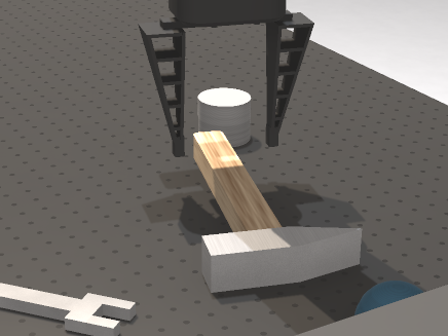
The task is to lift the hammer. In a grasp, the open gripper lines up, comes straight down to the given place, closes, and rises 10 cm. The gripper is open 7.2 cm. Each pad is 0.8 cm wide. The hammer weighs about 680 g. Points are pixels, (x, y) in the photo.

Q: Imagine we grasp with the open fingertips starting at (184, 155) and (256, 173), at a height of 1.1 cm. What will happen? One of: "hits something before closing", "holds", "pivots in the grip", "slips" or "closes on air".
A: pivots in the grip
